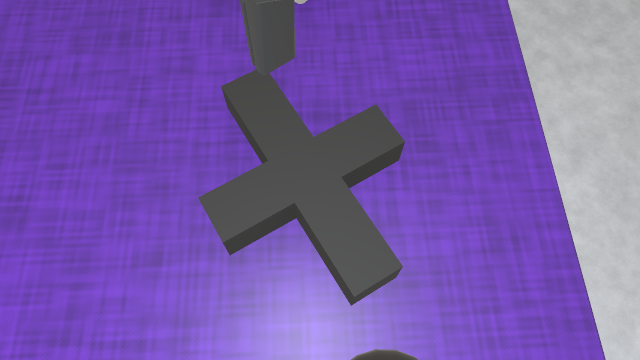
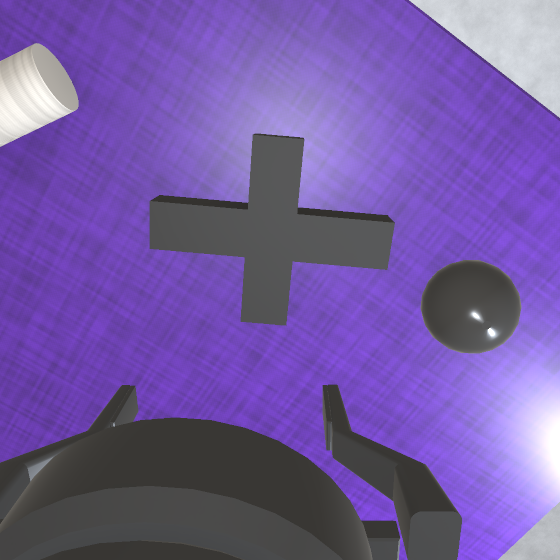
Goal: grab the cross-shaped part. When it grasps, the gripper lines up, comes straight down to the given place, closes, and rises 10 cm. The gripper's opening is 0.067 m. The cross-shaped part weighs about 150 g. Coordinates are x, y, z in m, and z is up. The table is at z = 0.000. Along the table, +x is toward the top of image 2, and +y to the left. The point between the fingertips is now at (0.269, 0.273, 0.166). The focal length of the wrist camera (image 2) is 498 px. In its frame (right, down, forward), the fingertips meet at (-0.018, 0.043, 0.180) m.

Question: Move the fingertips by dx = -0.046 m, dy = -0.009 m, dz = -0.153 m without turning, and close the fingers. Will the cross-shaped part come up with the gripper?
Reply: No.
